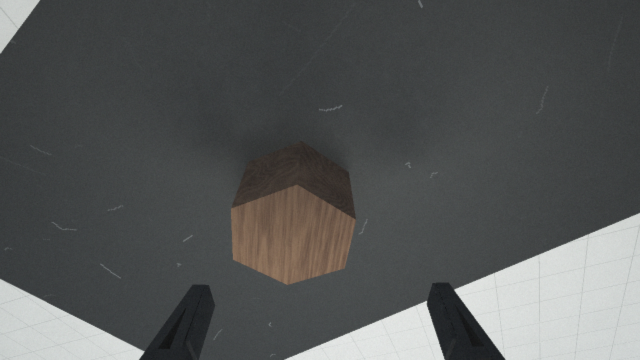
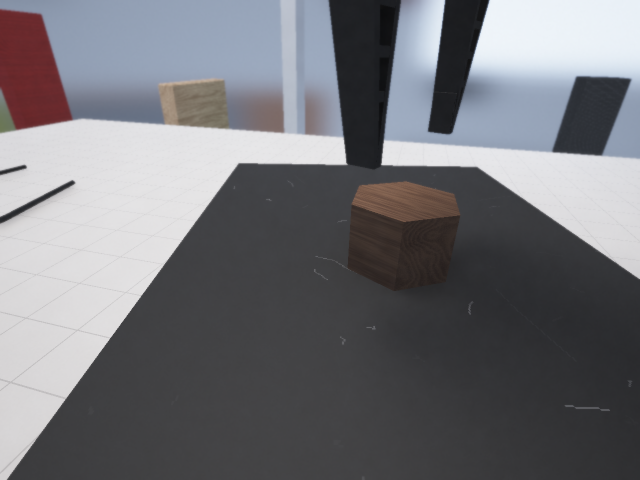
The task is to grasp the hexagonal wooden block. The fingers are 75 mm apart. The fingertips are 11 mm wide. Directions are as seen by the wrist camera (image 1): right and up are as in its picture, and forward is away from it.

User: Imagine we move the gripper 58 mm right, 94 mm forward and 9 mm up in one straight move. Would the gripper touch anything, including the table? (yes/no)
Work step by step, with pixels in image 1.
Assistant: Path of the gripper's tip: (320, 294) to (410, 227)
Height above the table: 67 mm to -16 mm
After 40 mm, a finger hits the hexagonal wooden block at (284, 269).
Answer: yes
